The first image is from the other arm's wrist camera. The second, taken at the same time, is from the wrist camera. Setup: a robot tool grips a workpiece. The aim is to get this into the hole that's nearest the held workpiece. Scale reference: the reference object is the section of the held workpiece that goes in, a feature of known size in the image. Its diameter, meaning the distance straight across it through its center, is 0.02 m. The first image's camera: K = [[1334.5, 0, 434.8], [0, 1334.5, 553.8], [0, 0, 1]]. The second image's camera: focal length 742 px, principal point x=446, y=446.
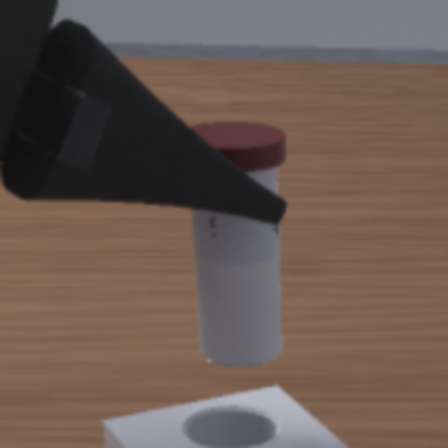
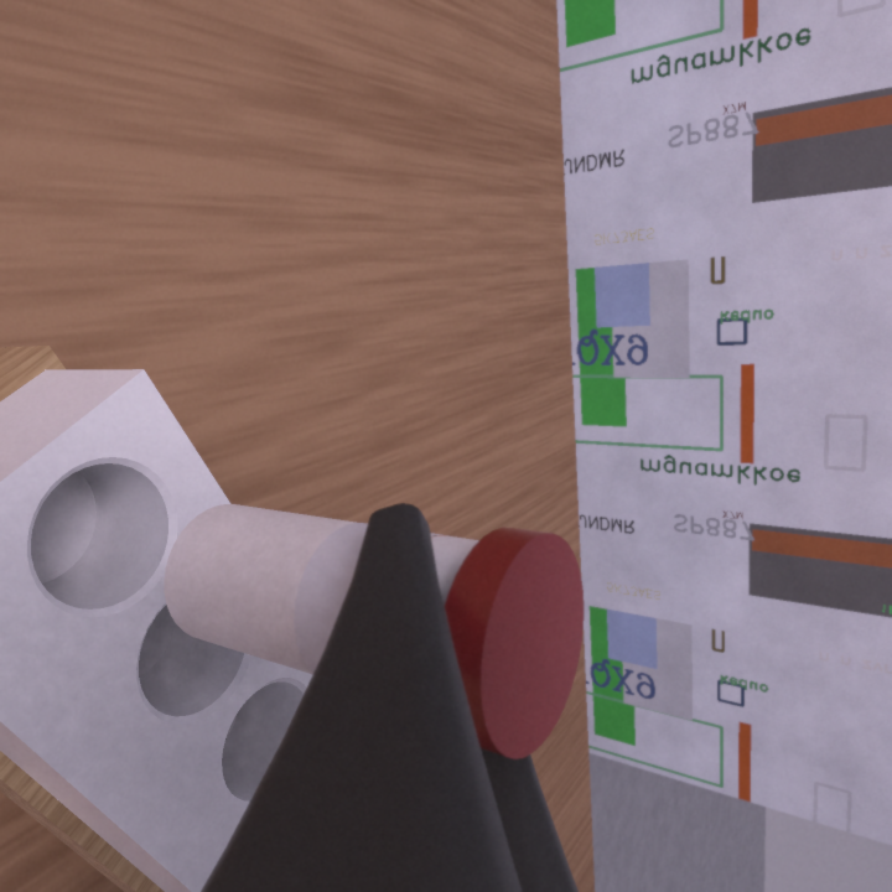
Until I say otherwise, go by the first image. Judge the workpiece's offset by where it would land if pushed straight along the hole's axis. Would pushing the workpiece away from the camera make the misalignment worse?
No
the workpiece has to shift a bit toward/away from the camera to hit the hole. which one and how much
away, 3.8 mm
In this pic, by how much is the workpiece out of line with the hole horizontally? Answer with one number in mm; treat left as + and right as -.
-3.2 mm
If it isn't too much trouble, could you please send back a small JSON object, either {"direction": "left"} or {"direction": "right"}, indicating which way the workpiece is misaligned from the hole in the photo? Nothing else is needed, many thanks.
{"direction": "right"}
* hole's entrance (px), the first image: x=231, y=426
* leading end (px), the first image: x=241, y=352
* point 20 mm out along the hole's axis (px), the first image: x=228, y=354
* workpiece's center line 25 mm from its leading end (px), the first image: x=237, y=254
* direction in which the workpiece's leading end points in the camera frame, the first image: [-0.04, 0.85, 0.52]
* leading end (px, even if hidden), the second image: x=218, y=570
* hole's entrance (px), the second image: x=109, y=536
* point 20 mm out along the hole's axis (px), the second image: x=187, y=553
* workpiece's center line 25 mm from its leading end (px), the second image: x=345, y=599
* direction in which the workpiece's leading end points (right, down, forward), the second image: [-0.83, -0.06, 0.56]
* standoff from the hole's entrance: 21.8 mm
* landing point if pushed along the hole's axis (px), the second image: x=132, y=550
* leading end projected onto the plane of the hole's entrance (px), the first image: x=244, y=432
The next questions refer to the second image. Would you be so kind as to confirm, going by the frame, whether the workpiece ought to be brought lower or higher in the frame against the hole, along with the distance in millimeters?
Higher, 1.4 mm
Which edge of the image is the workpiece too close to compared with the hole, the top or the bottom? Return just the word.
bottom
